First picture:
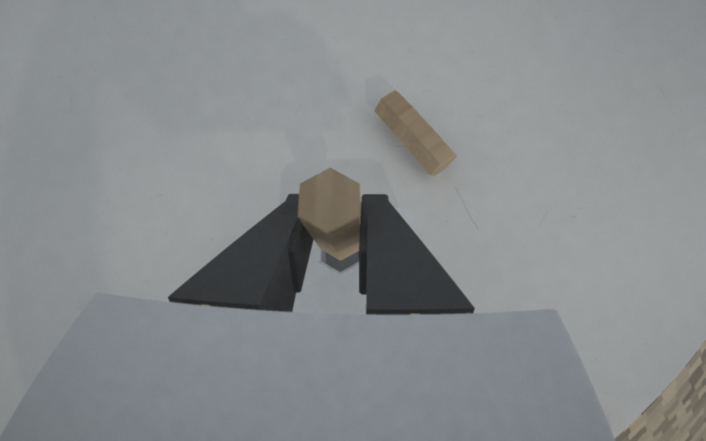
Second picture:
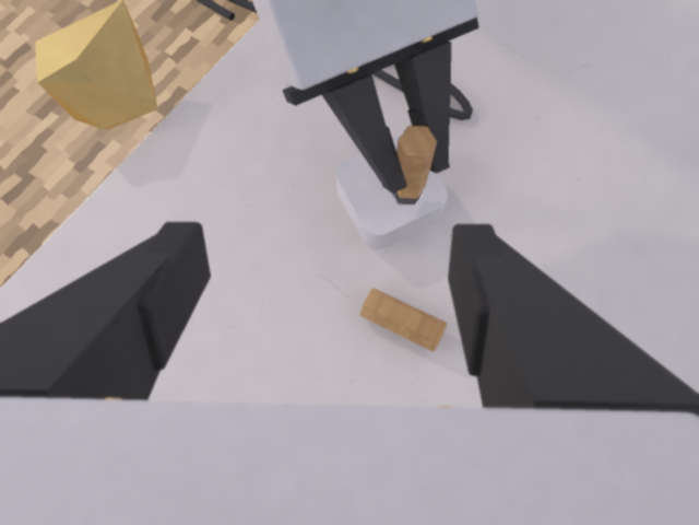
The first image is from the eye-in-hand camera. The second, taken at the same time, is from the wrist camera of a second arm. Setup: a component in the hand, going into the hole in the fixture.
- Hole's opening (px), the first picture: x=340, y=249
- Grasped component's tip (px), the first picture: x=341, y=237
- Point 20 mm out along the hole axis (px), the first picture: x=335, y=238
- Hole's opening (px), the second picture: x=407, y=190
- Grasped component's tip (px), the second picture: x=409, y=185
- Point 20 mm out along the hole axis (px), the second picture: x=410, y=172
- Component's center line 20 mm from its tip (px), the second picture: x=412, y=166
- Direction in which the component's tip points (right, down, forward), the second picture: [0.02, 0.33, 0.94]
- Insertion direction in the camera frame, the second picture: [0.02, 0.33, 0.94]
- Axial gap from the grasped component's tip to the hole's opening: 10.8 mm
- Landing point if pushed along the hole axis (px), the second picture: x=407, y=194
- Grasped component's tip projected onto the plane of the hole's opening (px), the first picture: x=343, y=243
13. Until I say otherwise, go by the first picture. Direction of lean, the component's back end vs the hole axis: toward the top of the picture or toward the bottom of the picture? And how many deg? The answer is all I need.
0°
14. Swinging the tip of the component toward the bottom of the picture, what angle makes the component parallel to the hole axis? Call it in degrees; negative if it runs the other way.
0
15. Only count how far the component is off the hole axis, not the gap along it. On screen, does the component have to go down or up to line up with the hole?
Down
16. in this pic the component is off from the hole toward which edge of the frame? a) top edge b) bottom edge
a
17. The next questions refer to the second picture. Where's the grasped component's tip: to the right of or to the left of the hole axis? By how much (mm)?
0.5 mm right
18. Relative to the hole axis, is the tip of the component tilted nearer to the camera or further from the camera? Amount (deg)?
0°
